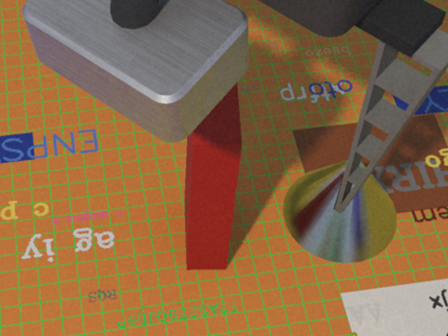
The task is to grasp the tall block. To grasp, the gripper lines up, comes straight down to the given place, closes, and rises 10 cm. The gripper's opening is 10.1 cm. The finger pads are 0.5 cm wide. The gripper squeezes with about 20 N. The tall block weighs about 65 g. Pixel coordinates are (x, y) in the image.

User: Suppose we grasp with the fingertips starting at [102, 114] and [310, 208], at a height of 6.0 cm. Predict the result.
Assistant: It's held firmly, and lifts cleanly.
